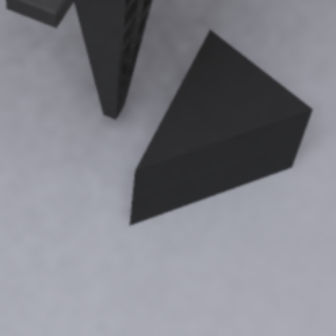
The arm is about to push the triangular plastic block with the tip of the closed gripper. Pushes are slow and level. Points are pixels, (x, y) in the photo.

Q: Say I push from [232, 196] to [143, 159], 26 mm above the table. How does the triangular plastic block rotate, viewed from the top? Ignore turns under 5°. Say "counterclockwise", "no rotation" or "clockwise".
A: clockwise
